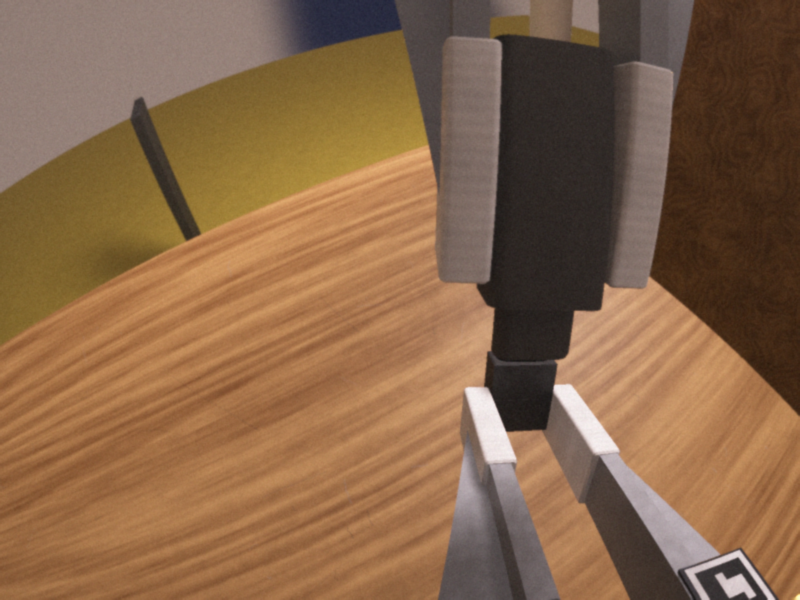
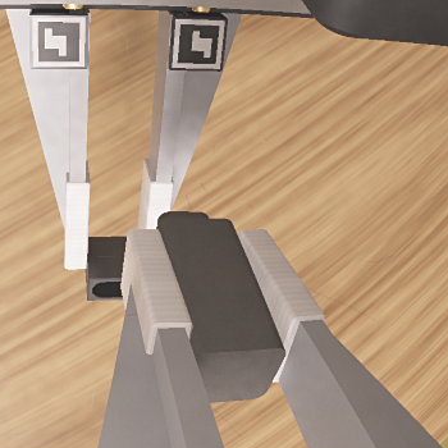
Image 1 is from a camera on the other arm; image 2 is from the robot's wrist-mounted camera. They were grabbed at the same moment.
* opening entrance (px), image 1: (522,356)
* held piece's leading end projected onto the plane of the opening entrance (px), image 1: (517,441)
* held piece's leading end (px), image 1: (530,354)
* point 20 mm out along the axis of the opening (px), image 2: (121,331)
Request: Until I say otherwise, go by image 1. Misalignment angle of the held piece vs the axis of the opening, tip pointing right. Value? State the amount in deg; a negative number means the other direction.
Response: 0
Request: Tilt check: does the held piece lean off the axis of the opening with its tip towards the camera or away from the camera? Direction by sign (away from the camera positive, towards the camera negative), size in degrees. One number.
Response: 0
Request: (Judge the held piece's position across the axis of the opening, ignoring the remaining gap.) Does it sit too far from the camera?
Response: No.
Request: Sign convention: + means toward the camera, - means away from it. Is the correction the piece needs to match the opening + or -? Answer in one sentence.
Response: The correction is -.
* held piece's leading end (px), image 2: (182,220)
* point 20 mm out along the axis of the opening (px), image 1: (528,293)
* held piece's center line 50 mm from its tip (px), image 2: (226,361)
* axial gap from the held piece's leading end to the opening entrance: 19.8 mm
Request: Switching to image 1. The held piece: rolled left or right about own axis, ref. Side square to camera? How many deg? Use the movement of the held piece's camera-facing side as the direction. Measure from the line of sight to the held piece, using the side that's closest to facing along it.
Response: right, 17°
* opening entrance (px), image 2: (116,290)
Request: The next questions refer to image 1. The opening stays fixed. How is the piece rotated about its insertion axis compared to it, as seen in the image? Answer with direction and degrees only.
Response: clockwise 2 degrees
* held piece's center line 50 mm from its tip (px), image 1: (544,79)
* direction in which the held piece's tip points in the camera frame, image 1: [-0.01, 0.97, 0.26]
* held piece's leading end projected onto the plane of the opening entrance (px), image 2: (170,181)
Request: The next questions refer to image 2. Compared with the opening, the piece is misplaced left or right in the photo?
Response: Right
